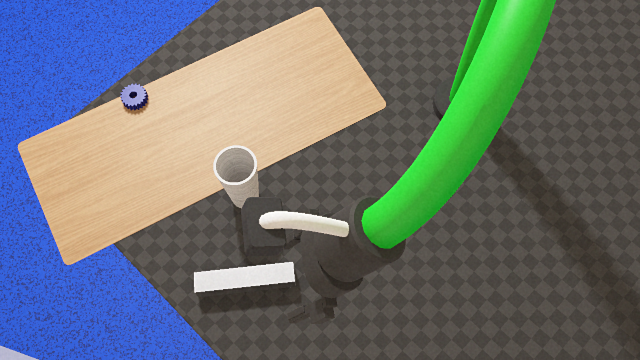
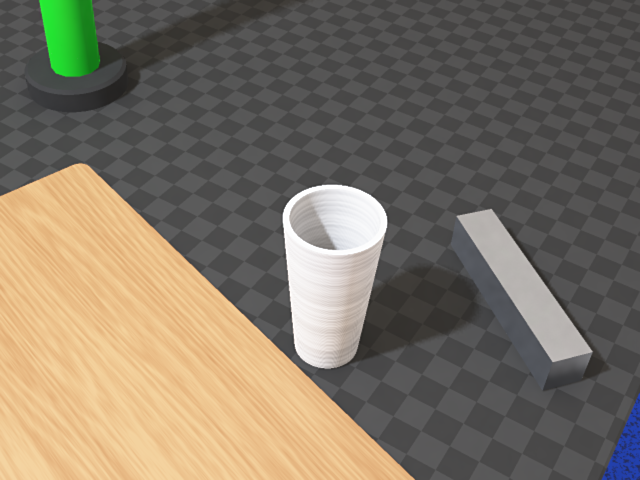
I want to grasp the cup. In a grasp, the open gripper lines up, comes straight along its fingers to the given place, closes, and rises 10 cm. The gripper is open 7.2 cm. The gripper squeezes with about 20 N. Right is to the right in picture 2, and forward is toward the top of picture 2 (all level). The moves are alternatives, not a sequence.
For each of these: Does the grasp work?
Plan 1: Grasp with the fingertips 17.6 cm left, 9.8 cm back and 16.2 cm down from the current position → No
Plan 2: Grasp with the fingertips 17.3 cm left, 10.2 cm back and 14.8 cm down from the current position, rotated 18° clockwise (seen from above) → No
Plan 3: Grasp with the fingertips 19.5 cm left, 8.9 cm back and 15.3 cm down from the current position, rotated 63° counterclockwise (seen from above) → No
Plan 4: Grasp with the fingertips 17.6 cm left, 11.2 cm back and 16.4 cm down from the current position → Yes
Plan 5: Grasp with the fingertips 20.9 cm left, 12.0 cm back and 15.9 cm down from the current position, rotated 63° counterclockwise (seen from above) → No
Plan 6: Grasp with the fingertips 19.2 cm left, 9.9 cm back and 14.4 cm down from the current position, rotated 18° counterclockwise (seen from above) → No
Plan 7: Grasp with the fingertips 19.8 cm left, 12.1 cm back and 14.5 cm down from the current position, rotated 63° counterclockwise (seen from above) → No
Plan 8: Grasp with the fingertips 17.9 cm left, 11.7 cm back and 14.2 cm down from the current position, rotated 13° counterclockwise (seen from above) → Yes
